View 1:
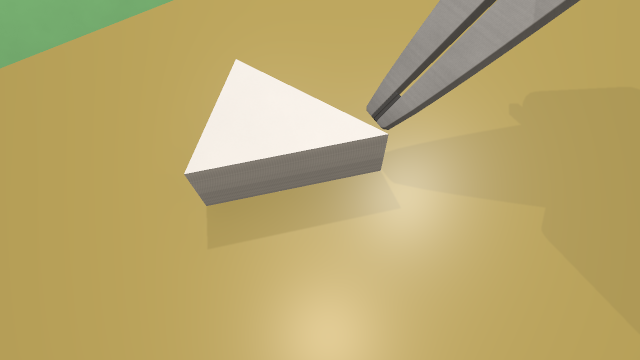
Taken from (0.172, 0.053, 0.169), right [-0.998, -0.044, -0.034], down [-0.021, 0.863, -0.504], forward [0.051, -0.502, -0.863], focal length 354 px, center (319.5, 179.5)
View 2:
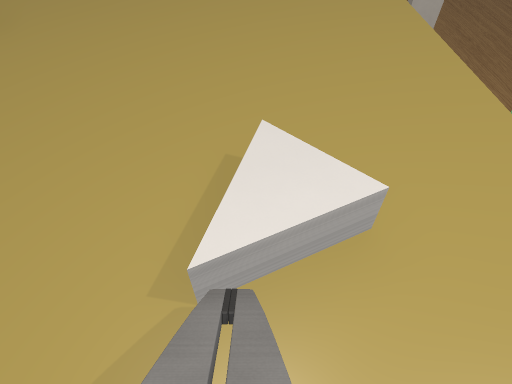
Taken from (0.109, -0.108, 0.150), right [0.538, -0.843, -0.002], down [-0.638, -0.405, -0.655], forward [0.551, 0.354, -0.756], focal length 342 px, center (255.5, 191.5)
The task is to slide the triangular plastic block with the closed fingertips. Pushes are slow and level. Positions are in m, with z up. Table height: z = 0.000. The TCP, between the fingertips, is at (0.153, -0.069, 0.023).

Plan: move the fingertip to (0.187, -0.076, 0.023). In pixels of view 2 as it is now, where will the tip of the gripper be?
(289, 239)

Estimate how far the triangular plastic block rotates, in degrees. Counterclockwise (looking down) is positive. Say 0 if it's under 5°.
0

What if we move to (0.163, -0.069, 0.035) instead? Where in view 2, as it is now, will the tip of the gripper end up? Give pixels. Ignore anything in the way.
(243, 258)

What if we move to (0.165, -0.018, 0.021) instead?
(157, 218)

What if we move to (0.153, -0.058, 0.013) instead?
(211, 290)

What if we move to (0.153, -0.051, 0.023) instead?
(195, 270)
